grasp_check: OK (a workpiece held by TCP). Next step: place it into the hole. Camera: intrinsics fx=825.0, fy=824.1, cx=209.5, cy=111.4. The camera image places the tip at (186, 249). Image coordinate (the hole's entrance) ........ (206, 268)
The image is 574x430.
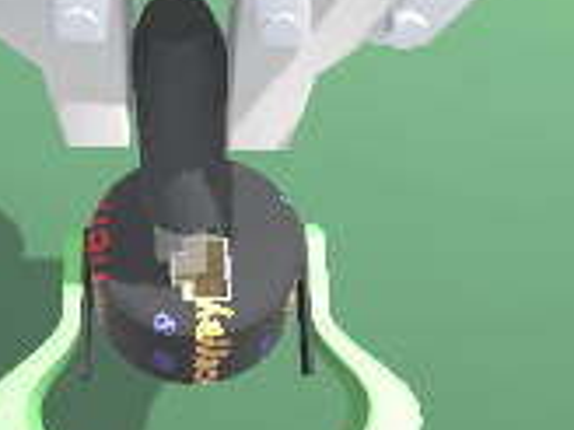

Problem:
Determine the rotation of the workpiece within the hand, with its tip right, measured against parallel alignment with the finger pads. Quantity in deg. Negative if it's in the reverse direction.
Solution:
3
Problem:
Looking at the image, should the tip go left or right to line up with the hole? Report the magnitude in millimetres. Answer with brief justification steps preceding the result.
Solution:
Tip at (186, 249), hole at (206, 268)
Gap along the axis ≈ 4.6 mm
Pushed straight in, it lands at (185, 262)
Its miss has a component of 20.9 px left
Scale that way ≈ 5.34 px/mm
Offset = 20.9 / 5.34 = 3.9 mm
Answer: Right, 3.9 mm
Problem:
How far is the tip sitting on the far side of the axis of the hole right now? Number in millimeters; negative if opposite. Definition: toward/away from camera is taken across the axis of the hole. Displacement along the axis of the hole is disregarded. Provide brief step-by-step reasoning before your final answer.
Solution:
Tip at (186, 249), hole at (206, 268)
Gap along the axis ≈ 4.6 mm
Pushed straight in, it lands at (185, 262)
Its miss has a component of 5.0 px away from the camera
Scale that way ≈ 4.64 px/mm
Offset = 5.0 / 4.64 = 1.1 mm
Answer: 1.1
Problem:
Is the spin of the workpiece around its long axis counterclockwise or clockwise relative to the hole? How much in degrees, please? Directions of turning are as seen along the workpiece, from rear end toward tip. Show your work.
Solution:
Across its tip, its midline runs from (162, 251) to (210, 246)
Matched to the hole, that would run from (162, 249) to (210, 248)
So it's rolled about 4° counterclockwise
Answer: Counterclockwise, 4°
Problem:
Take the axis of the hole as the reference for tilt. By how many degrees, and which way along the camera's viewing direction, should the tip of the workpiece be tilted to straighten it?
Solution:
4° away from the camera
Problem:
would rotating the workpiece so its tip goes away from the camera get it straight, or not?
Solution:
yes
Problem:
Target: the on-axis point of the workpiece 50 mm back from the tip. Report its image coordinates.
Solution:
(178, 36)
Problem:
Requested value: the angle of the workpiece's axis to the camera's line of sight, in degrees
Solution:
36°
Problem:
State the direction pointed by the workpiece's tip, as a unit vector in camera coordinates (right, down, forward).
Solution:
[0.00, 0.72, 0.70]
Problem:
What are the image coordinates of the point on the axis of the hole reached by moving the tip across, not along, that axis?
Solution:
(207, 255)
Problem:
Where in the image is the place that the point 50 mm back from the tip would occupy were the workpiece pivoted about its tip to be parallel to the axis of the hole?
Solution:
(192, 53)
